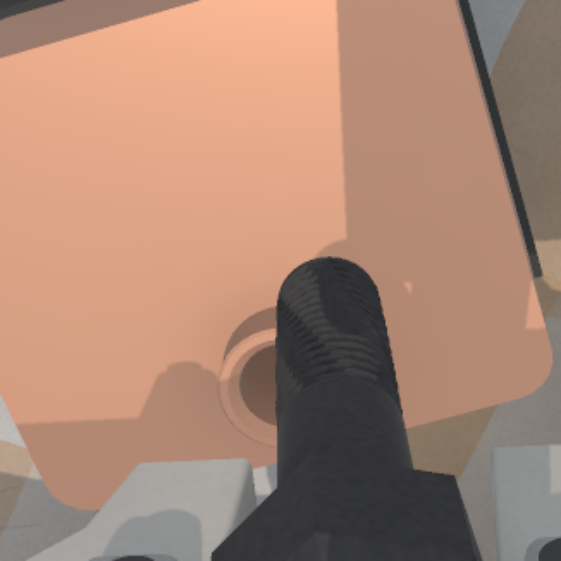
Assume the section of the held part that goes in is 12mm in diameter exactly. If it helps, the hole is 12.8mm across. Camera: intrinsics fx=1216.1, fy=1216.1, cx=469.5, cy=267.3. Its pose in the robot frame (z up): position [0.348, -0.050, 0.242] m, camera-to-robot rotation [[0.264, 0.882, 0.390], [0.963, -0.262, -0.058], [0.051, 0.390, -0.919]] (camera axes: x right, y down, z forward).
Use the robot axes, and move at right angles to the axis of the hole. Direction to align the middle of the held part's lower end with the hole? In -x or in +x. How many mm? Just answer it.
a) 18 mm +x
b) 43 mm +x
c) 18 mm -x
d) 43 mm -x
a
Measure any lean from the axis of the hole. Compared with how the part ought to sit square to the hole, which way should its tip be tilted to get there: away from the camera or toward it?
Toward it
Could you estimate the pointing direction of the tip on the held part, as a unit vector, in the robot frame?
[-0.01, -0.10, -1.00]
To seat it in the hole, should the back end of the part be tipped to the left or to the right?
left
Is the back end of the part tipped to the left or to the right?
right
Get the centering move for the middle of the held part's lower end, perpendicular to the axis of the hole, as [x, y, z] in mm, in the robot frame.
[17.9, -12.6, 0.0]
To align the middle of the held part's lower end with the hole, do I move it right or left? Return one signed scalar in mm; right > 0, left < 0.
-3
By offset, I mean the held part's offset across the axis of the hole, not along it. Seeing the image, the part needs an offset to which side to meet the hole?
The left
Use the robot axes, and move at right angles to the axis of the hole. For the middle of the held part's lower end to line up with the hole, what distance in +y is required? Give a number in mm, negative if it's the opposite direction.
-13
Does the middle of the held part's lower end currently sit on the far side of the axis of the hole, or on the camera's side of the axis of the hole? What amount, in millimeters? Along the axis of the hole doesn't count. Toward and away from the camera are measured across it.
22 mm to the camera's side
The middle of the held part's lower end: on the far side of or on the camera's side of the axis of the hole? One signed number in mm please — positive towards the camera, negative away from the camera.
22
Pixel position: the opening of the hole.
(286, 391)
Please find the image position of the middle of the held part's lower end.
(328, 302)
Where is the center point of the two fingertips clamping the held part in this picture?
(374, 500)
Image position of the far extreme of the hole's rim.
(279, 431)
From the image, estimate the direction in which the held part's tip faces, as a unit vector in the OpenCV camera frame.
[-0.15, -0.37, 0.92]
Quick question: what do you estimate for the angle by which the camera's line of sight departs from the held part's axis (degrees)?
23
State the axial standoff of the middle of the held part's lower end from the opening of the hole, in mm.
17
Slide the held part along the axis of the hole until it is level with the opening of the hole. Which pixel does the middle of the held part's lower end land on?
(335, 246)
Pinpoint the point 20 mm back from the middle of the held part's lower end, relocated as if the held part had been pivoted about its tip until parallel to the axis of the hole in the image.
(316, 387)
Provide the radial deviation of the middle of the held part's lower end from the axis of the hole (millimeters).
22
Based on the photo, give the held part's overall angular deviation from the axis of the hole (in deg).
6
